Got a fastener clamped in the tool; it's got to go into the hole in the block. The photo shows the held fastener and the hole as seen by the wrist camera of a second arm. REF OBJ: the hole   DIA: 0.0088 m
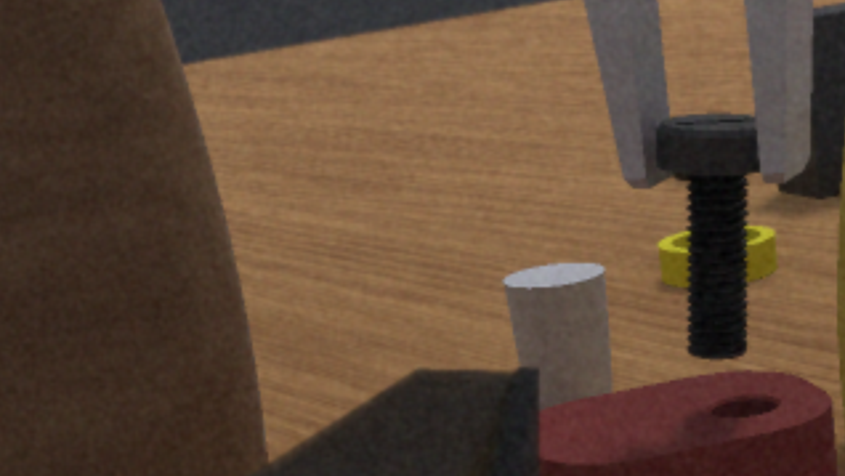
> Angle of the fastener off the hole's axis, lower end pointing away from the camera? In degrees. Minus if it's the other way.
0.5
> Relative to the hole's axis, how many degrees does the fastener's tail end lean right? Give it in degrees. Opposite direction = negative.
5.9
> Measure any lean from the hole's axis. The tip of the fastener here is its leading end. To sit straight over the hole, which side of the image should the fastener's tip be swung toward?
Right
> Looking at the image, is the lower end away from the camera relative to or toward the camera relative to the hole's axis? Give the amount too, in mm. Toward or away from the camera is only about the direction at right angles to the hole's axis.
Away, 1.1 mm
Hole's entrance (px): x=743, y=406
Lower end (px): x=717, y=352
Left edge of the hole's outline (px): x=710, y=409
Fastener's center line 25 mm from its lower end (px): x=717, y=155
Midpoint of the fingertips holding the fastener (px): x=717, y=179
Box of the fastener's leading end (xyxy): [687, 344, 746, 360]
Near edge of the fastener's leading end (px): x=717, y=360
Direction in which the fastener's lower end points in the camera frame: [0.01, 0.93, 0.36]
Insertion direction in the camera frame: [0.11, 0.93, 0.35]
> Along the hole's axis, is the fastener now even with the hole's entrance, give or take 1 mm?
No
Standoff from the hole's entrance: 7.2 mm
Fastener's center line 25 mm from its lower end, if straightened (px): x=696, y=156
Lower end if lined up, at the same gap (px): x=738, y=352
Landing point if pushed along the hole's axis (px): x=722, y=405
